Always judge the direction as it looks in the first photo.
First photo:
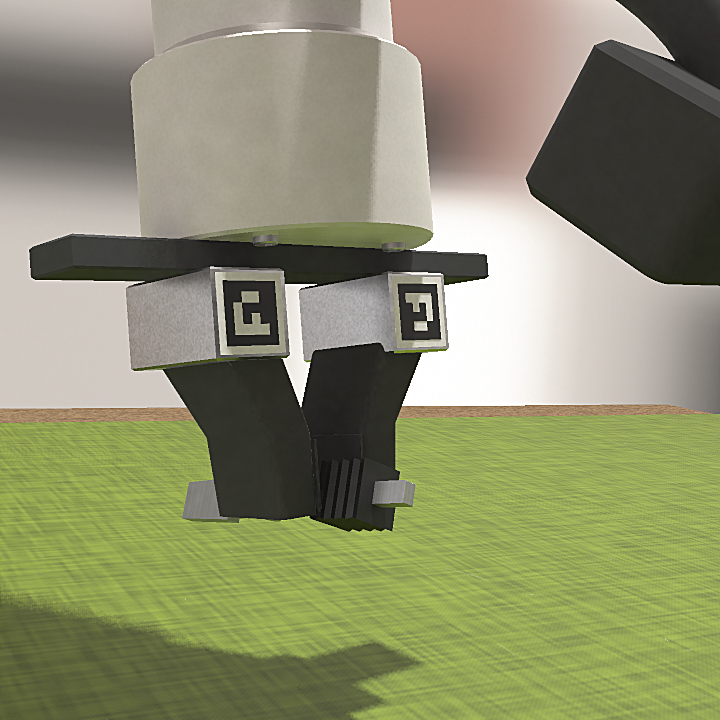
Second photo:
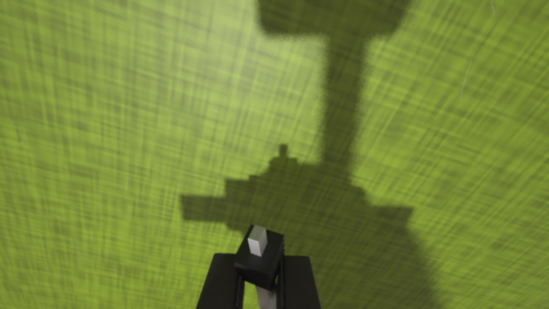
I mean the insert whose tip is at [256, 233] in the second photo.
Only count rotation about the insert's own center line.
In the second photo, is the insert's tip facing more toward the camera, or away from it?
toward

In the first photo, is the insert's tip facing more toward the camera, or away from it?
toward

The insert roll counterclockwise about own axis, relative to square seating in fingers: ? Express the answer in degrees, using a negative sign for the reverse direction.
-21
